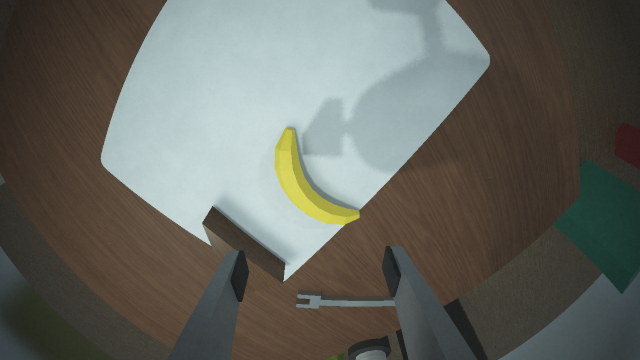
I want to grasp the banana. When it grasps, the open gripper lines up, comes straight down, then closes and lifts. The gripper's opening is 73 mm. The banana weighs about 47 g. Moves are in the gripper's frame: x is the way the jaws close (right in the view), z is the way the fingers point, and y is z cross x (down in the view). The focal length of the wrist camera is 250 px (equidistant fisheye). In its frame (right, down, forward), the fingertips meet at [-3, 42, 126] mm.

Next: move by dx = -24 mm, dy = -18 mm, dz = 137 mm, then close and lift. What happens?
It's held firmly, and lifts cleanly.

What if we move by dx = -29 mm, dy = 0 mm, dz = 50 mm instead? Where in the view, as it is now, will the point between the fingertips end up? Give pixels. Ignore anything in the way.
[271, 211]

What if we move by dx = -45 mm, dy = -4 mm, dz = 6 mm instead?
[232, 247]

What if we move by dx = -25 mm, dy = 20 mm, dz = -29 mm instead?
[268, 328]

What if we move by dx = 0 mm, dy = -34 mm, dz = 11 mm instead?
[313, 194]

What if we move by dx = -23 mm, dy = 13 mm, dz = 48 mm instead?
[282, 228]

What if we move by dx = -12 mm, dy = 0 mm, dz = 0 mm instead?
[292, 261]

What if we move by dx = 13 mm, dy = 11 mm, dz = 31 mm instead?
[335, 239]

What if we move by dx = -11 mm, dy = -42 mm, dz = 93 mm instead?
[297, 135]
